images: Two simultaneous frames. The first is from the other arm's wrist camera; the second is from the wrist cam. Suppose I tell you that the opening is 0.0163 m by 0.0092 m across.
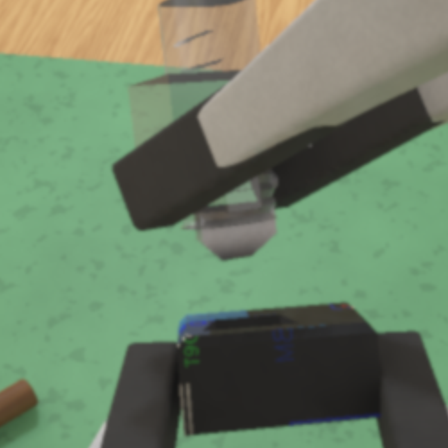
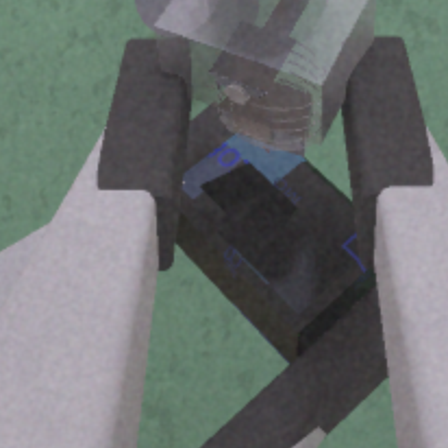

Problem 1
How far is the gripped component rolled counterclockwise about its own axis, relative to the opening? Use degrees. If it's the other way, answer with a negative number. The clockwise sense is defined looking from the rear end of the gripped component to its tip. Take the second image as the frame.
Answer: 22
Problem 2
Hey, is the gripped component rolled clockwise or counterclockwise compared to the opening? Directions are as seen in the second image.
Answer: Counterclockwise
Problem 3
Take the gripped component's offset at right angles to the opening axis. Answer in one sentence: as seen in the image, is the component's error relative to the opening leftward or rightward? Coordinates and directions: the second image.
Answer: Its error is rightward.
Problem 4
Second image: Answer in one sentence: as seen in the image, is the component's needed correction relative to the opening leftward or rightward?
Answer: Its needed correction is leftward.
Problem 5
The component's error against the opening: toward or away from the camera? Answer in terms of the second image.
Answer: Away
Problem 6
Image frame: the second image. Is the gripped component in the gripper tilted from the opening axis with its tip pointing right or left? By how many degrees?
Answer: 1° right
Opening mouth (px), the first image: (249, 321)
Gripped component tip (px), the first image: (233, 258)
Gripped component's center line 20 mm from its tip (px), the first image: (221, 144)
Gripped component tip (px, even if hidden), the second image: (272, 137)
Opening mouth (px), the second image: (252, 201)
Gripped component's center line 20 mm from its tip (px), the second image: (270, 56)
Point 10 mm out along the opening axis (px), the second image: (251, 168)
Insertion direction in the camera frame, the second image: [-0.02, 0.68, 0.73]
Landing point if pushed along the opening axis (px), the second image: (272, 172)
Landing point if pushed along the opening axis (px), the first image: (237, 316)
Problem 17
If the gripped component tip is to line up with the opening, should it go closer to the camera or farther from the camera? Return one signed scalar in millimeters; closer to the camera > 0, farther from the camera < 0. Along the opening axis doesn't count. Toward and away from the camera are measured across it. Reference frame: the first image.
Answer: 5.9
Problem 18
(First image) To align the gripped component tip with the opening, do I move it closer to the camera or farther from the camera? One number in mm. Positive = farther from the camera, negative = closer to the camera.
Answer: -5.9
